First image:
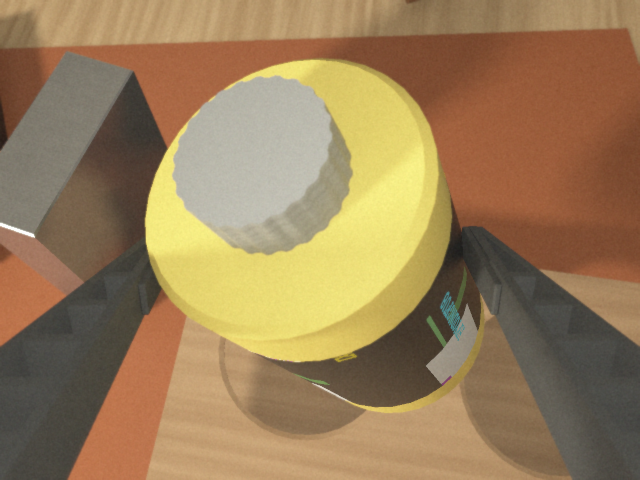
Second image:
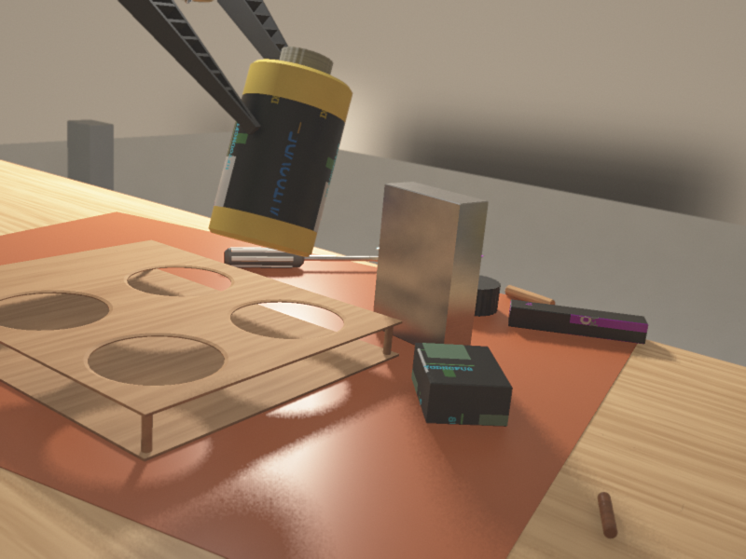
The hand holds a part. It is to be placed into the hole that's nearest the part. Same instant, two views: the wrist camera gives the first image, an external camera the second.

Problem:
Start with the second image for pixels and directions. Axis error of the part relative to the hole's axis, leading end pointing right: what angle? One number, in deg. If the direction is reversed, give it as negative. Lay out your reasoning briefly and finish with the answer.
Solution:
Leading end at [259, 245]
50 mm back along its center line: [281, 158]
If it were straight, that would be at [264, 155]
The difference has a component of 17.6 px right
At about 1.84 px/mm, that's 17.6 / 1.84 = 9.6 mm
Its top leans asin(9.6 / 50) = 11° that way, so its leading end points left
Answer: -11

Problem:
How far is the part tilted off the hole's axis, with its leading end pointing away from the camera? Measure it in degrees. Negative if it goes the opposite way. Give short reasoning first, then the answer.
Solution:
If it were straight, the part would be seen about 76° from end-on
It's seen about 91° from end-on
Its top leans 91 - 76 = 15° farther from the camera, so its leading end points closer to the camera
Answer: -15

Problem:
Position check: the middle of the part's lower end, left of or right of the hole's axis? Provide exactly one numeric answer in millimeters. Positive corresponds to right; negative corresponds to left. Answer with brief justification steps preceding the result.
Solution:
Leading end at [259, 245], hole at [287, 317]
Gap along the axis ≈ 49.6 mm
Pushed straight in, it lands at [255, 329]
Its miss has a component of 31.6 px left
Scale that way ≈ 1.72 px/mm
Offset = 31.6 / 1.72 = 18.4 mm
Answer: -18.4

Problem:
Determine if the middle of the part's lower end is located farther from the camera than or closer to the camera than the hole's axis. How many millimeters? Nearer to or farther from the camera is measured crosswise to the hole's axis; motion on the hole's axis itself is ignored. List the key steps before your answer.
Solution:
The second image: leading end at [259, 245], hole at [287, 317]
The first image: leading end at [391, 320], hole at [307, 347]
Let g be the gap along the axis, d the offset away from the second image's camera, and s the offset to the right in the second image
s ≈ -18.4 mm
In the second image it looks 39.5 mm out along the axis: 0.94 g + 0.33 d + 0.01 s = 39.5
In the first image it looks 28.2 mm across the axis (right is positive): -0.88 d - 0.48 s = 28.2
Solving: g = 49.9 mm, d = -22.0 mm
Answer: 22.0 mm closer

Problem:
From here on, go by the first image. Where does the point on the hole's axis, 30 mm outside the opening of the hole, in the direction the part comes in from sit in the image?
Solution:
[305, 327]

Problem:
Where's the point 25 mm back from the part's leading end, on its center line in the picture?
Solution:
[372, 297]

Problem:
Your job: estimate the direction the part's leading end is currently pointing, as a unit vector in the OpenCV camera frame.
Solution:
[0.33, 0.38, 0.86]

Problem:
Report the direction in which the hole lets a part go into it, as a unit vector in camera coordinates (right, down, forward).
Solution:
[0.00, 0.40, 0.92]

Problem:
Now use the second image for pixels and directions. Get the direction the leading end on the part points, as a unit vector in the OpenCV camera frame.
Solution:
[-0.25, 0.97, -0.01]

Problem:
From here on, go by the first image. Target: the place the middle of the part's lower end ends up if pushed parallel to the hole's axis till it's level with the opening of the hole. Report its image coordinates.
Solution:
[378, 354]
